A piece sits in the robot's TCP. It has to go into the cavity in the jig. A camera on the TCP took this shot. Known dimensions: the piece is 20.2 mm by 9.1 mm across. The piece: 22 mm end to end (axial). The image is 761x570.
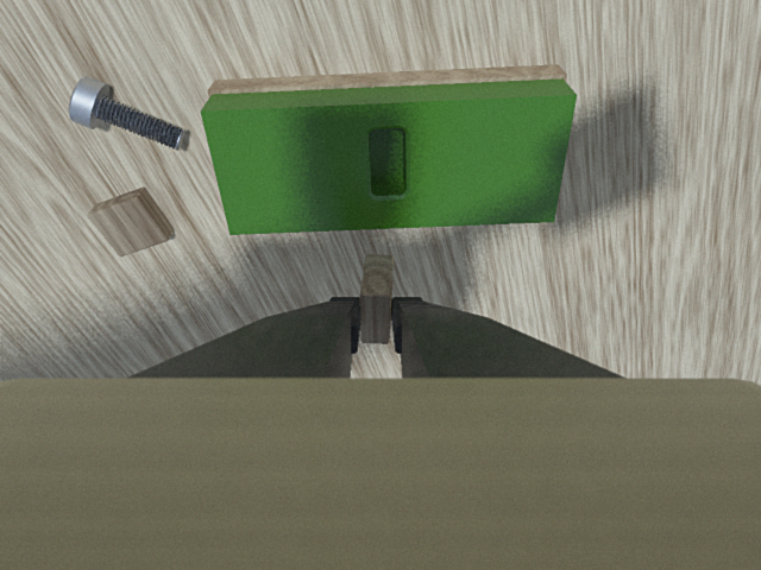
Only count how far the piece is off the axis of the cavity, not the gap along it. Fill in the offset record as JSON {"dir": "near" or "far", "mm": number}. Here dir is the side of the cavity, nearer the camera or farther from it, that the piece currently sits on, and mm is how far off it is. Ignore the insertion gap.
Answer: {"dir": "far", "mm": 36.3}

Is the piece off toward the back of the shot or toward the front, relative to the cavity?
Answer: Toward the back

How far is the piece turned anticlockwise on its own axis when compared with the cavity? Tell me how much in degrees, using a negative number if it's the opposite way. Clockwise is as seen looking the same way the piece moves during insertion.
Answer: -2

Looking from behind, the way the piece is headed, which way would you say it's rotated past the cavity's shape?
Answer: Clockwise.

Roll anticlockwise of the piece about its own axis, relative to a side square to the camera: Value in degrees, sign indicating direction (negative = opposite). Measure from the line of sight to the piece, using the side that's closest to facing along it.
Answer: +5
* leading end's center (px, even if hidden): (379, 278)
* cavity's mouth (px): (388, 164)
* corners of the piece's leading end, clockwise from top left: (367, 254), (392, 255), (391, 301), (367, 300)
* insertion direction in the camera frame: [-0.01, -0.61, 0.79]
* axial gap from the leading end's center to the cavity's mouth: 10.0 mm
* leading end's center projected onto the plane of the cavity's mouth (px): (379, 261)
